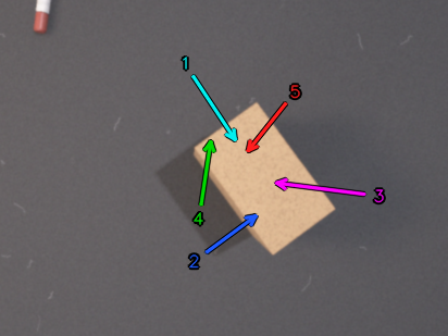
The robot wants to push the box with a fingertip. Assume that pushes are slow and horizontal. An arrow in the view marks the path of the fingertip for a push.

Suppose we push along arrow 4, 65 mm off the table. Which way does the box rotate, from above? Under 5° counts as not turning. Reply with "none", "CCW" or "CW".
CW
